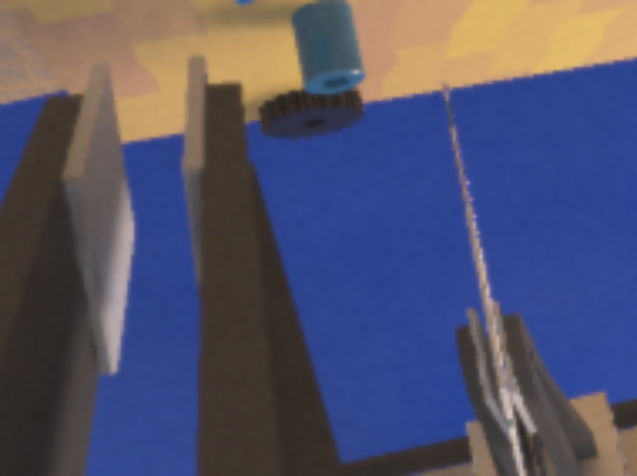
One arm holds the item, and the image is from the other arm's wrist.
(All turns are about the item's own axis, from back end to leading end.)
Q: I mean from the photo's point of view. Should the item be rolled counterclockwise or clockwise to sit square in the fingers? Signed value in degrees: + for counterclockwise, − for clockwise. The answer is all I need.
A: 1.9
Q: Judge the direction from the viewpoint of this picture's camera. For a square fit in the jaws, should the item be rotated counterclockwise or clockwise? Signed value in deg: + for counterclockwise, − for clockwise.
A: 1.9
